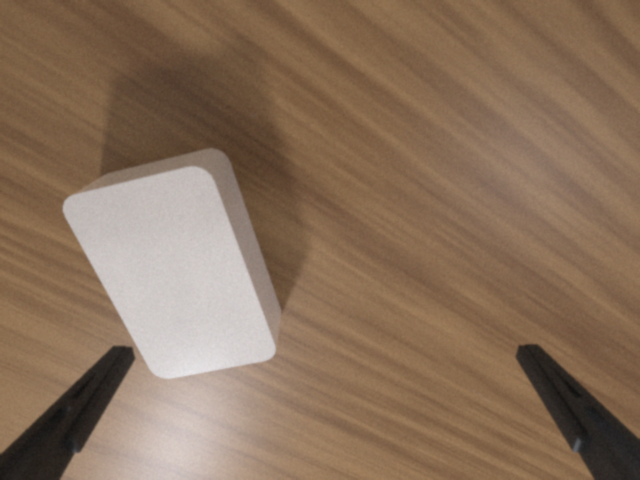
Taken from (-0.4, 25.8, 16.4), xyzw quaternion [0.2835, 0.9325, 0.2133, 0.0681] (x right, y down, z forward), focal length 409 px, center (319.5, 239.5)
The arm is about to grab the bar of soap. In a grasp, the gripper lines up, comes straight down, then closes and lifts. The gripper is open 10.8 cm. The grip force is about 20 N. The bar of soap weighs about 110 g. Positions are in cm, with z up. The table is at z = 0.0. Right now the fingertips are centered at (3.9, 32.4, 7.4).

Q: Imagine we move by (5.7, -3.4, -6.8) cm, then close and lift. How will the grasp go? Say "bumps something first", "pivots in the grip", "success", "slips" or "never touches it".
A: success

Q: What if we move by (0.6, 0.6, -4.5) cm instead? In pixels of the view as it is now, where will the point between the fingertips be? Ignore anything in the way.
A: (319, 288)

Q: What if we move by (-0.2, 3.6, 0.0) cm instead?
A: (392, 423)
